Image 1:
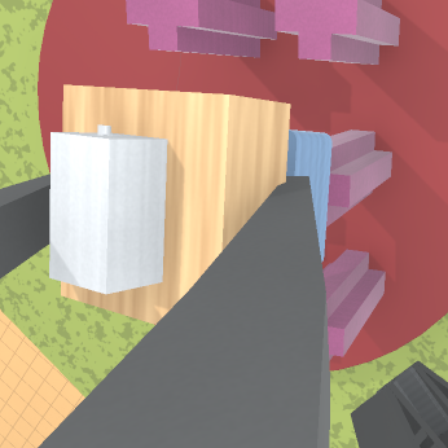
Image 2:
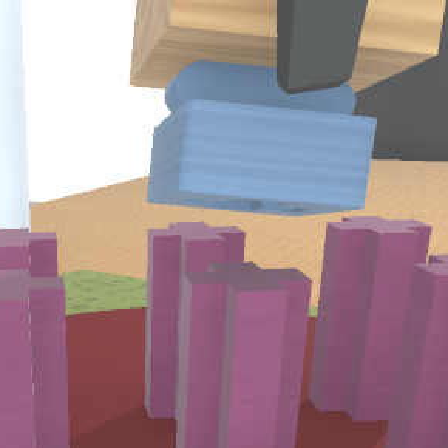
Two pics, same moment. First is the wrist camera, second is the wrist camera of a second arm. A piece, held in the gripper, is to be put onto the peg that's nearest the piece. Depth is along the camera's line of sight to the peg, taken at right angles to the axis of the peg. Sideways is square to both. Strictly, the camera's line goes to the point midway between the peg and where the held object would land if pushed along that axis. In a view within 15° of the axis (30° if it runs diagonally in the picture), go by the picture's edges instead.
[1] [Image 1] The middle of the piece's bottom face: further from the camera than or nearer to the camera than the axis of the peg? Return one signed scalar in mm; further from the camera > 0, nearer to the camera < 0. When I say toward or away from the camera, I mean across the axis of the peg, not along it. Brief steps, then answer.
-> Image 1: leading end at (274, 192), peg at (311, 187)
Image 2: leading end at (244, 205), peg at (245, 275)
Let g be the gap along the axis, d the offset away from image 1's camera, and s the offset downward in image 1
s ≈ -3.1 mm
In image 1 it looks 9.2 mm out along the axis: 0.42 g + 0.91 d + 0.02 s = 9.2
In image 2 it looks 13.5 mm out along the axis: 0.97 g + 0.17 d - 0.18 s = 13.5
Solving: g = 12.6 mm, d = 4.4 mm
Answer: +4.4

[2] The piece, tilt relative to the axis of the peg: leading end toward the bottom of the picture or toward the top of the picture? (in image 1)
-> Down

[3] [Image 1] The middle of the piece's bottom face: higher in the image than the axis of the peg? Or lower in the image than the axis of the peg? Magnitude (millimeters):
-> 3.1 mm higher

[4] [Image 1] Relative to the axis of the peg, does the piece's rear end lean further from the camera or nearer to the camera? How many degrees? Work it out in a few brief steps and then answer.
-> Leading end at (274, 192)
50 mm back along its center line: (95, 210)
If it were straight, that would be at (144, 252)
The difference has a component of 28.5 px further from the camera
At about 4.66 px/mm, that's 28.5 / 4.66 = 6.1 mm
Its rear end leans asin(6.1 / 50) = 7° that way, so its leading end points nearer to the camera
Answer: 7° further

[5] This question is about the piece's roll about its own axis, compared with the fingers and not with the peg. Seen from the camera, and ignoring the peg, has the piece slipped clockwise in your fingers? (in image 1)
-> Yes

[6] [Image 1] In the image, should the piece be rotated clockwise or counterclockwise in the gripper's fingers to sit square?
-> counterclockwise
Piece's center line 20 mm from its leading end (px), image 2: (257, 97)
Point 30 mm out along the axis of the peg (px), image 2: (256, 111)
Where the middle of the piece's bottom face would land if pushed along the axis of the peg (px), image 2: (240, 269)
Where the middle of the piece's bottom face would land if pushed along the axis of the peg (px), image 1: (293, 183)

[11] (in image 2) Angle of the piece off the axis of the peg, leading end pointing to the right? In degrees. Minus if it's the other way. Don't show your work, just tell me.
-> -3

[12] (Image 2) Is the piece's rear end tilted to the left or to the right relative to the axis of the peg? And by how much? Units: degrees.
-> 3° right

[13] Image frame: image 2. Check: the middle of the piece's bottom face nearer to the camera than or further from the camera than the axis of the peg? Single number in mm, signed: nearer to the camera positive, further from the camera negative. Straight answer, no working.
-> -5.3
